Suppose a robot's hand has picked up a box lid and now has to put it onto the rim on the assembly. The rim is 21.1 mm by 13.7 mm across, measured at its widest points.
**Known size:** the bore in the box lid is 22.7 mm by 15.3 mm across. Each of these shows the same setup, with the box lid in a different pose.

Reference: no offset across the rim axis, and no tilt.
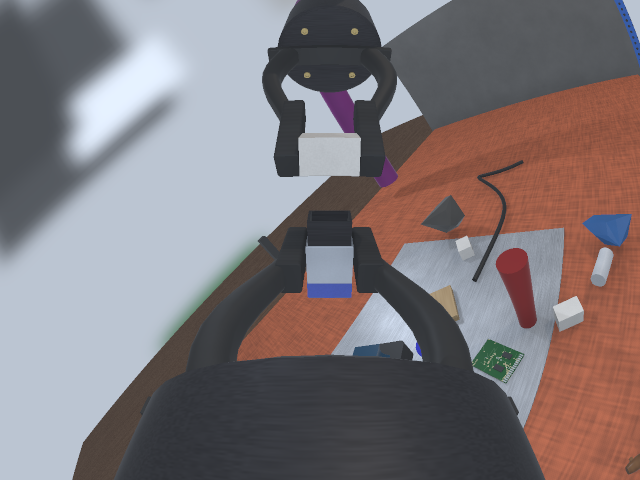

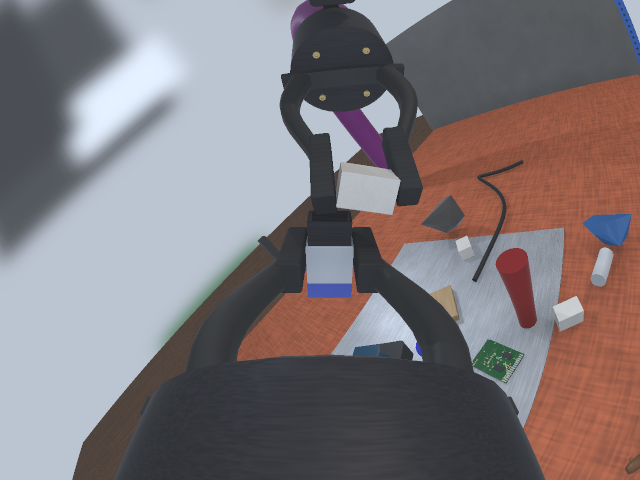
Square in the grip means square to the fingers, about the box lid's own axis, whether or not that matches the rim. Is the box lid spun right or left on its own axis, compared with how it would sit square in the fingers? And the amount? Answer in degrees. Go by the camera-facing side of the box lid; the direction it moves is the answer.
0 degrees
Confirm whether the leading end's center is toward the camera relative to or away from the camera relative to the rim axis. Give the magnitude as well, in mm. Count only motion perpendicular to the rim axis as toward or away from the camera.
0.8 mm toward
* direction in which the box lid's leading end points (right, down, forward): [-0.14, 0.87, 0.48]
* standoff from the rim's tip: 7.0 mm

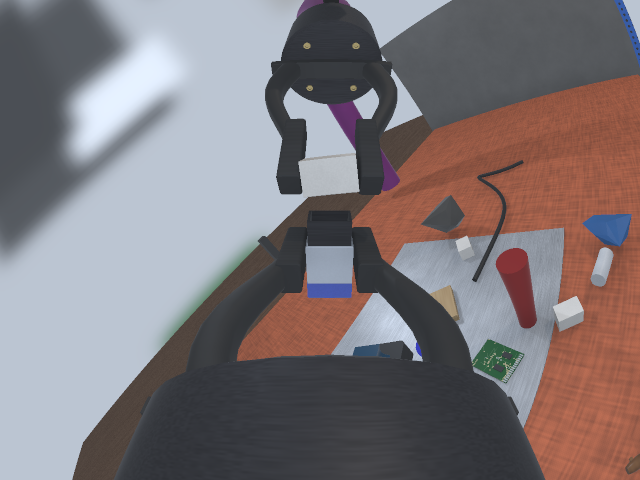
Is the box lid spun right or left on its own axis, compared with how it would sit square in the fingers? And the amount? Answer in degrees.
3 degrees left
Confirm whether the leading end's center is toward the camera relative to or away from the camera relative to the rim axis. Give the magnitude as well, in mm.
3.7 mm away
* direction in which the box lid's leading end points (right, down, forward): [0.12, 0.93, 0.36]
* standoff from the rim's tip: 11.6 mm

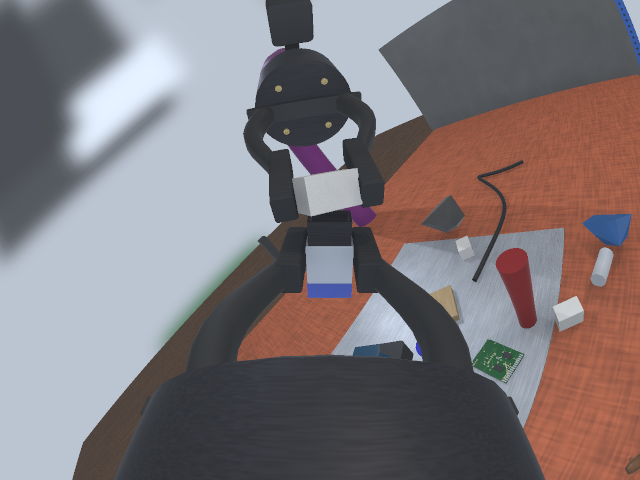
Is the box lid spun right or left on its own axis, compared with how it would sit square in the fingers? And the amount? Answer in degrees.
20 degrees right
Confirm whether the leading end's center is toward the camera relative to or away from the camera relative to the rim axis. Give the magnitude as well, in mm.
4.4 mm toward
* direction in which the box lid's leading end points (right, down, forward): [0.16, 0.95, 0.26]
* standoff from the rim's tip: 5.6 mm

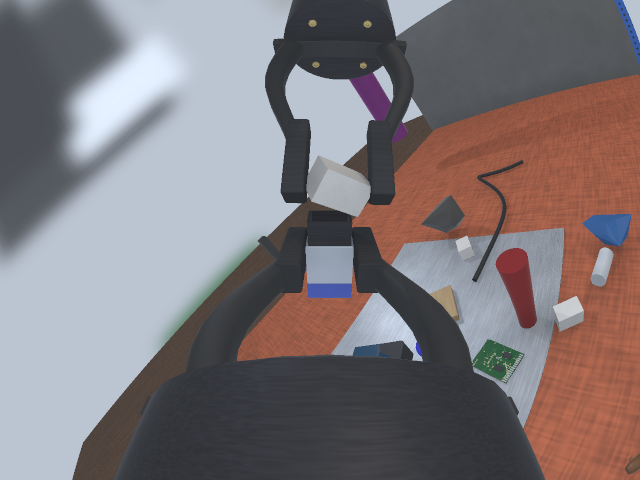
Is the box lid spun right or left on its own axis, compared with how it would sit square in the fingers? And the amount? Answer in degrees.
19 degrees right
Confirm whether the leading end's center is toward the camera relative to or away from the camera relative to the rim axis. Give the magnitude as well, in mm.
3.1 mm away
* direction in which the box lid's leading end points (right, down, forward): [-0.46, 0.78, 0.44]
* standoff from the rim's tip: 6.8 mm

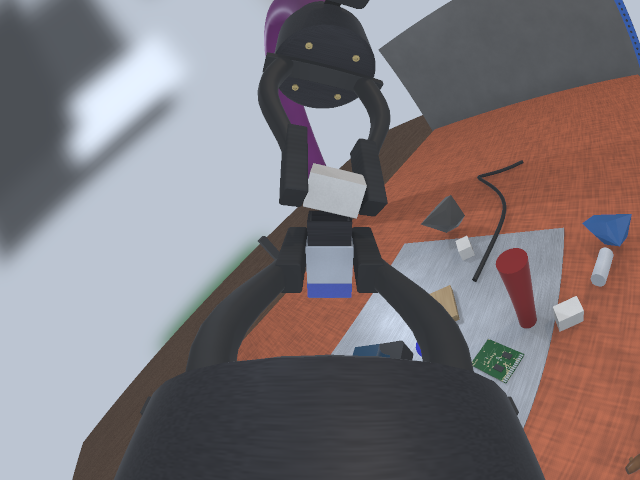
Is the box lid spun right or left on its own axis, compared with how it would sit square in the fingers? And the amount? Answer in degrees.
15 degrees left
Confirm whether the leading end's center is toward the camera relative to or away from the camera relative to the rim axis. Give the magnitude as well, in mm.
2.6 mm away
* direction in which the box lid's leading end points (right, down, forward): [-0.23, 0.85, 0.47]
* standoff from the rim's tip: 4.4 mm

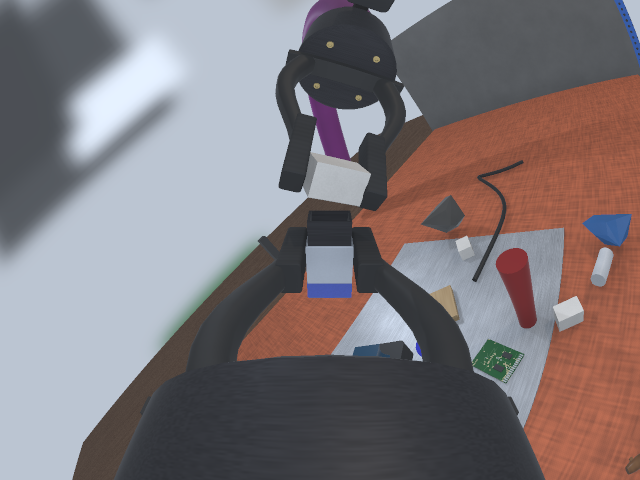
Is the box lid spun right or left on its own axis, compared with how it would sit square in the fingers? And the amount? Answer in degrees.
10 degrees right
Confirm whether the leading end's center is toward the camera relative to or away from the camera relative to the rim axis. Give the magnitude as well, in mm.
2.6 mm away
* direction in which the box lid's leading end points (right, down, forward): [-0.28, 0.85, 0.45]
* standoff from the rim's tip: 10.0 mm

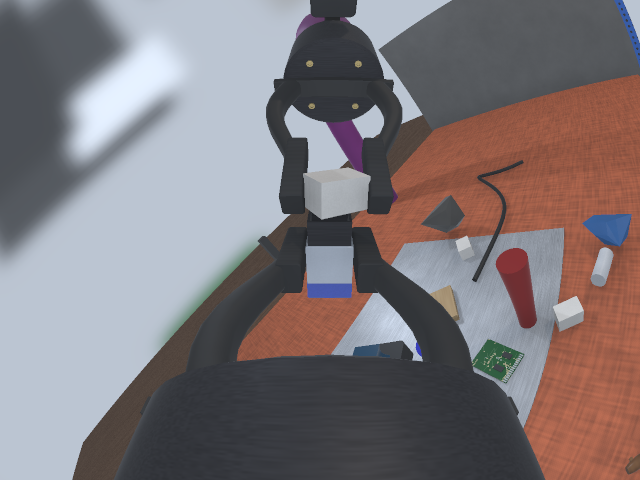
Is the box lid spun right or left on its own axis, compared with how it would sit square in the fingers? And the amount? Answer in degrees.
30 degrees right
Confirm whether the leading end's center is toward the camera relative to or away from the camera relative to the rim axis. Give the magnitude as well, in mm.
0.3 mm away
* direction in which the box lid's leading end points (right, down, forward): [-0.01, 0.88, 0.48]
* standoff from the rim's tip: 4.1 mm
